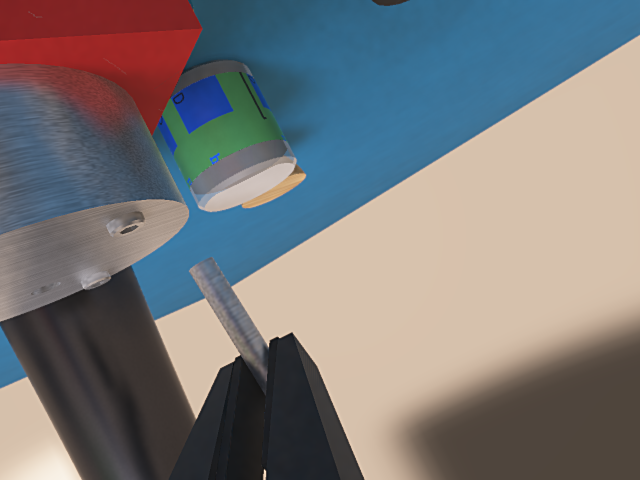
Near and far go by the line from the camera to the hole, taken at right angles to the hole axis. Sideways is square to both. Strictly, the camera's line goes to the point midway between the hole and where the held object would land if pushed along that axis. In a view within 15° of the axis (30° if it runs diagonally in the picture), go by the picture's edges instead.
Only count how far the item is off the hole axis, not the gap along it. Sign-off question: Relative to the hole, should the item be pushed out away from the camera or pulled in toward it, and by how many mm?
Out away from the camera, 19.4 mm

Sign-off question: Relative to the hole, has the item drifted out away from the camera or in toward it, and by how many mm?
In toward the camera, 19.4 mm

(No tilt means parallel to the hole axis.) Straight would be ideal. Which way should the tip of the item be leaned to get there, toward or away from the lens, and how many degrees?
Toward the lens, 4°

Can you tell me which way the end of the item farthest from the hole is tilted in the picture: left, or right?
Right

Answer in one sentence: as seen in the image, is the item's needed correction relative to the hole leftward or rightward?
Its needed correction is leftward.
